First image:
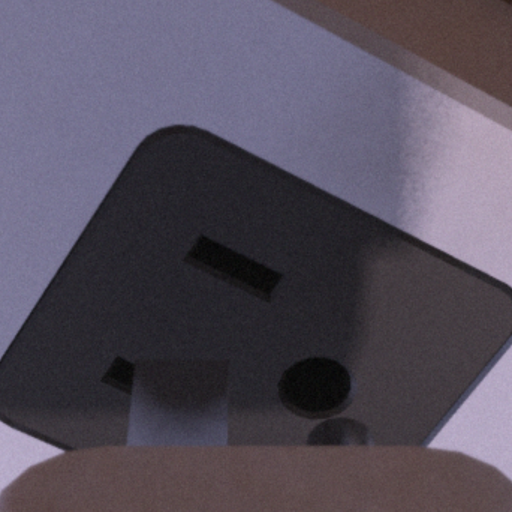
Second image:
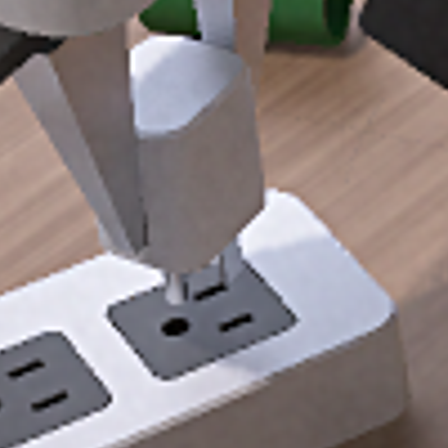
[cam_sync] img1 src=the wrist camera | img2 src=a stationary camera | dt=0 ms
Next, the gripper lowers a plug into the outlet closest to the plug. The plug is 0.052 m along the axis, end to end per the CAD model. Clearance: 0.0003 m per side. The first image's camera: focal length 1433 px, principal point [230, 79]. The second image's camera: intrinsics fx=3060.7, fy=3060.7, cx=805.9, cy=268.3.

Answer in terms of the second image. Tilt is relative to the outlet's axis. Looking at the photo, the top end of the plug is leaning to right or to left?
right
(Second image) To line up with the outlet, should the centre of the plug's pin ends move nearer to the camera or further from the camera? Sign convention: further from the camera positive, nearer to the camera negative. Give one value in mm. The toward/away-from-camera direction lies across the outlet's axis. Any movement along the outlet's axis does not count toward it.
0.0
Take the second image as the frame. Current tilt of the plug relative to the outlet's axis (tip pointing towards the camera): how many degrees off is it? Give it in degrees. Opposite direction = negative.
-1
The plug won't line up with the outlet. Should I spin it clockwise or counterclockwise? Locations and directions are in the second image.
Spin it 31° clockwise.
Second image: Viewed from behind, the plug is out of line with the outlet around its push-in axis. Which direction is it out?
Counterclockwise
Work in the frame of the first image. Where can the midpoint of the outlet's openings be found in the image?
[252, 357]
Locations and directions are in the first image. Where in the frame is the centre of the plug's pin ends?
[256, 440]
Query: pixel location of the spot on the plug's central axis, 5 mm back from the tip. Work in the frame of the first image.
[257, 488]
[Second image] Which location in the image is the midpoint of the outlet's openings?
[201, 316]
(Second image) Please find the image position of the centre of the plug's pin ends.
[193, 282]
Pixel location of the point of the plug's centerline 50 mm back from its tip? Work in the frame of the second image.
[164, 89]
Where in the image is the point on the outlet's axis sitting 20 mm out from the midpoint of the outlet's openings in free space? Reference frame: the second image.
[185, 242]
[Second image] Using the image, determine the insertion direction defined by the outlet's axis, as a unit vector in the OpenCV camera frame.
[0.04, 0.78, 0.63]
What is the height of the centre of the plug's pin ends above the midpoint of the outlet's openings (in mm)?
9.3 mm
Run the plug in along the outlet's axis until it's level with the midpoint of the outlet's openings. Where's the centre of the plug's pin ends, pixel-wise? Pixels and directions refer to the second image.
[200, 316]
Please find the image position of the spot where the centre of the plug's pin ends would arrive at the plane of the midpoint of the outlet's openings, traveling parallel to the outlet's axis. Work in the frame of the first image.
[252, 357]
